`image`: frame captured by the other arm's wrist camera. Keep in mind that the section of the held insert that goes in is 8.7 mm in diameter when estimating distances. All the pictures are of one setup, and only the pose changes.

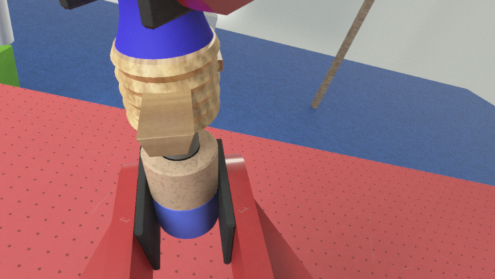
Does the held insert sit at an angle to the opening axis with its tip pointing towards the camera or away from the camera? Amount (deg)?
0 degrees

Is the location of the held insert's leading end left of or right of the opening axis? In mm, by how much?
0.0 mm

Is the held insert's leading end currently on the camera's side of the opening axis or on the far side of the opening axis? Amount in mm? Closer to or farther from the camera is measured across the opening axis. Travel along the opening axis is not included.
0.0 mm

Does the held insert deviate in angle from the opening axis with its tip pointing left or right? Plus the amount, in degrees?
0 degrees
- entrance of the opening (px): [179, 146]
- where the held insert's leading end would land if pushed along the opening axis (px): [179, 146]

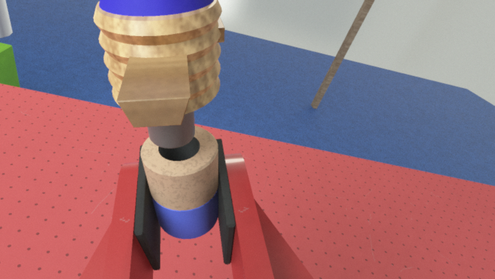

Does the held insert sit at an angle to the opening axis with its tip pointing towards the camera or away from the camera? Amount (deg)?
towards, 2 degrees

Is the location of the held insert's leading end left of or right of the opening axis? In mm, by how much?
left, 1.0 mm

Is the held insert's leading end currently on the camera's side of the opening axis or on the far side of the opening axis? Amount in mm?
camera's side, 3.6 mm

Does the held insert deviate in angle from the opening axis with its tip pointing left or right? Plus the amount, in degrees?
left, 2 degrees
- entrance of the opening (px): [179, 146]
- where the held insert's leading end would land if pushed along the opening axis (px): [175, 158]

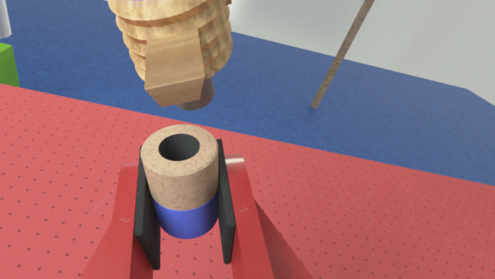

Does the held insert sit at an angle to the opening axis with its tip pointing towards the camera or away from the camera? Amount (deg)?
away, 8 degrees

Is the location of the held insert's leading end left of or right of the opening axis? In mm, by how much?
right, 4.2 mm

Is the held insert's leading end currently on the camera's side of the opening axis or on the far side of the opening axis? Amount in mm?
far side, 4.9 mm

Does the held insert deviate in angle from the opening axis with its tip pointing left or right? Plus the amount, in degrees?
right, 8 degrees
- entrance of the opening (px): [179, 146]
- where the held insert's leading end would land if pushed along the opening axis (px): [196, 130]

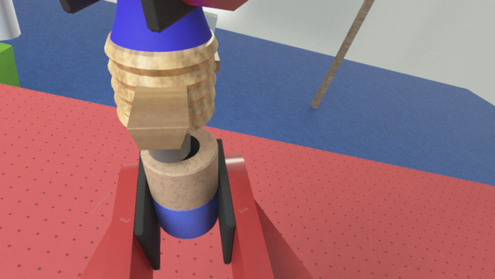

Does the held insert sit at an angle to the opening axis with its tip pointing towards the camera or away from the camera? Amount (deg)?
towards, 3 degrees

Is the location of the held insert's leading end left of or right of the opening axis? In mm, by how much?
left, 2.1 mm

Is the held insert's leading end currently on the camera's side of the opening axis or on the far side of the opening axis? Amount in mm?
camera's side, 1.9 mm

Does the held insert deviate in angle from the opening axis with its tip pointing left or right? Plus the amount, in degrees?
left, 5 degrees
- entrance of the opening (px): [179, 146]
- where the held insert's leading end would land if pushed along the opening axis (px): [170, 153]

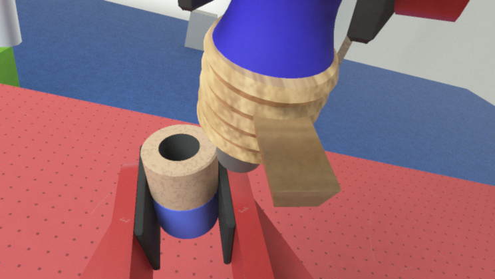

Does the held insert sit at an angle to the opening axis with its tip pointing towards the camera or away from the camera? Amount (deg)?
away, 7 degrees

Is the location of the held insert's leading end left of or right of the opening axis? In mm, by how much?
right, 11.9 mm

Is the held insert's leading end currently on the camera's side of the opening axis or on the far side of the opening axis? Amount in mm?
camera's side, 6.5 mm

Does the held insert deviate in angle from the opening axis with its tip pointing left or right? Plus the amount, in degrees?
left, 8 degrees
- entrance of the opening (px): [179, 146]
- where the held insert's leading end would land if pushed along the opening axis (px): [237, 165]

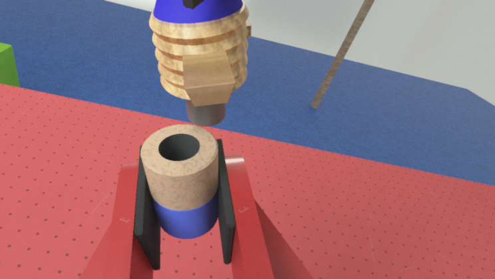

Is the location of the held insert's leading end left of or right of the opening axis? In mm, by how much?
right, 6.8 mm

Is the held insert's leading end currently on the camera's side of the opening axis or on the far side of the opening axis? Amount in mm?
far side, 7.9 mm

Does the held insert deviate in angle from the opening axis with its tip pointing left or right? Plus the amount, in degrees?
right, 2 degrees
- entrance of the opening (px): [179, 146]
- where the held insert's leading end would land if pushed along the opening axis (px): [207, 122]

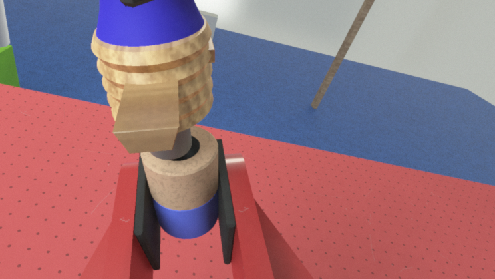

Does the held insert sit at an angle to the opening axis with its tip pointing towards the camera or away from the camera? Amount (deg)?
towards, 1 degree

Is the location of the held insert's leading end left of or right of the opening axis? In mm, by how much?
left, 1.8 mm

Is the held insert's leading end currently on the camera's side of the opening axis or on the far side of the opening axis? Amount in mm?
camera's side, 2.9 mm
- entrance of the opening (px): [179, 146]
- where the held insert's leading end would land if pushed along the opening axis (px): [172, 156]

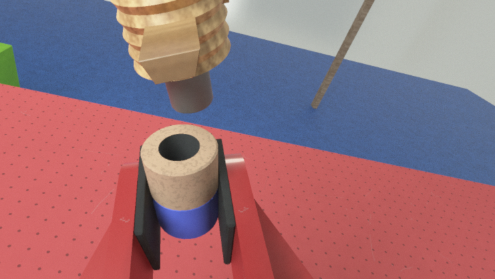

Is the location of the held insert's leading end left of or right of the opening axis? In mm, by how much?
right, 3.8 mm

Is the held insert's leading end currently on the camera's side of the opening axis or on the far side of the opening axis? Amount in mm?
far side, 4.1 mm

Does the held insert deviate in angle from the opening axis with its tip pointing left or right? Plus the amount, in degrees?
right, 7 degrees
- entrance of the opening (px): [179, 146]
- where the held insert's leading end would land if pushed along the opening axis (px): [194, 133]
